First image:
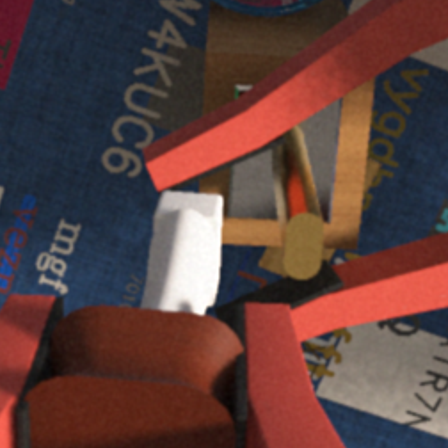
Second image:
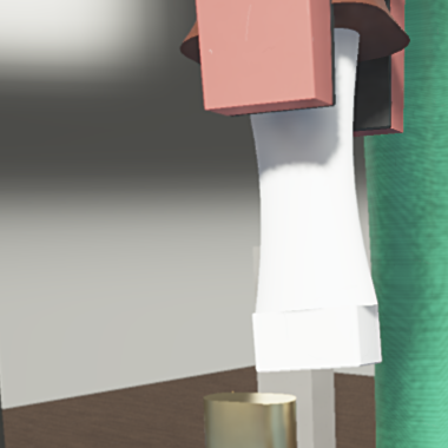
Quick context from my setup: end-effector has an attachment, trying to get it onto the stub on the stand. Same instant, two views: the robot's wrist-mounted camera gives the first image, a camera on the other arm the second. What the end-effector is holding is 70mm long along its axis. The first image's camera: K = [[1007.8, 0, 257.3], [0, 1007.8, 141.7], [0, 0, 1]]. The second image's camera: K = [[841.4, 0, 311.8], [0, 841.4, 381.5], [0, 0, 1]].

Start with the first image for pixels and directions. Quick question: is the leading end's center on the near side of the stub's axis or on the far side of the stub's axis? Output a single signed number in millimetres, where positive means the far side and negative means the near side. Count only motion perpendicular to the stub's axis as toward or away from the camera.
-4.1
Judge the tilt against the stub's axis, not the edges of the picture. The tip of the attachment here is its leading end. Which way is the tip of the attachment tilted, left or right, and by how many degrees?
Right, 5 degrees
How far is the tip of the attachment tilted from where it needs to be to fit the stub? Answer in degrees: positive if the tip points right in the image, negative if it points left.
+5°
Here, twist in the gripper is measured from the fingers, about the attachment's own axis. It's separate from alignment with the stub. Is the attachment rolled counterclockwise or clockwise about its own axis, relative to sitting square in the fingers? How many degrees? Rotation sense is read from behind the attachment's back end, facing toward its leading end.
0°
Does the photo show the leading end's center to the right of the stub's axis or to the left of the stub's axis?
Left
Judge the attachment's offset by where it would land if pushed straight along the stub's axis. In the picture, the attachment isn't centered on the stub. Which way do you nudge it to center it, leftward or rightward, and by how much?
Rightward, 22.2 mm
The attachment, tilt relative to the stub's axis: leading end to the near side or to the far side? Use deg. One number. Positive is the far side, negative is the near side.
-4
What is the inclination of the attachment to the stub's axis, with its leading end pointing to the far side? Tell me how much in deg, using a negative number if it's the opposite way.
-4
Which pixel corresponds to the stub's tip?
[303, 246]
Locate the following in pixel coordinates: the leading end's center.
[190, 235]
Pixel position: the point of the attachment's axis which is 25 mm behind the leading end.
[173, 304]
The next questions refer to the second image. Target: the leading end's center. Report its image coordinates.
[319, 367]
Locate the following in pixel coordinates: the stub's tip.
[249, 397]
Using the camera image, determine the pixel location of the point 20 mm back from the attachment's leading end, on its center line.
[311, 249]
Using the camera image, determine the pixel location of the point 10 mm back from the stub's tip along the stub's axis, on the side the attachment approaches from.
[246, 330]
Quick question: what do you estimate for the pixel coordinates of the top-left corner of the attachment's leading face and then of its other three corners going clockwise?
[255, 372], [284, 368], [382, 362], [359, 366]
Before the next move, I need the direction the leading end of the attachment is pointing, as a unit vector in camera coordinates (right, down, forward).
[0.07, 1.00, 0.05]
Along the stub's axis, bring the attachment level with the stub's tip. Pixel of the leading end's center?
[319, 375]
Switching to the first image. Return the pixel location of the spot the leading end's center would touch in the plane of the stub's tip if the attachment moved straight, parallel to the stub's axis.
[190, 232]
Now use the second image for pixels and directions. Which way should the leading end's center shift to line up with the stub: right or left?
Left
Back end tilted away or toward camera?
away
